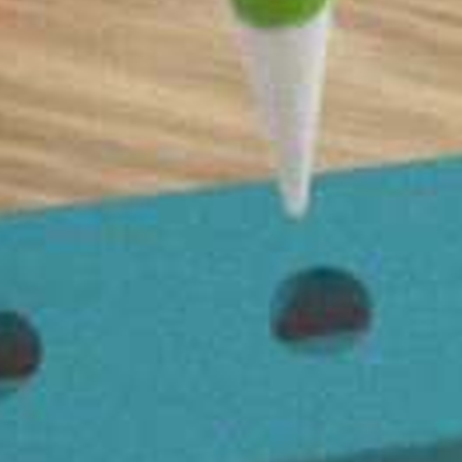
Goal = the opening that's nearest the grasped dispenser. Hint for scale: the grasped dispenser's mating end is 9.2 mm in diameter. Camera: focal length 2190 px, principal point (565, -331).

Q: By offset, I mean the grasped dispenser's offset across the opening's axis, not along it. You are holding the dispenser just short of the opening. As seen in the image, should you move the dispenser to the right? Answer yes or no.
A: Yes
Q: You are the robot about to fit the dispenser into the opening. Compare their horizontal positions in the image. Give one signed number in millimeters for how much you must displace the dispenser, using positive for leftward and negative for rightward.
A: -2 mm
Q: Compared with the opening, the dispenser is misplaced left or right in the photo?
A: Left
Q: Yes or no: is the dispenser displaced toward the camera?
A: No
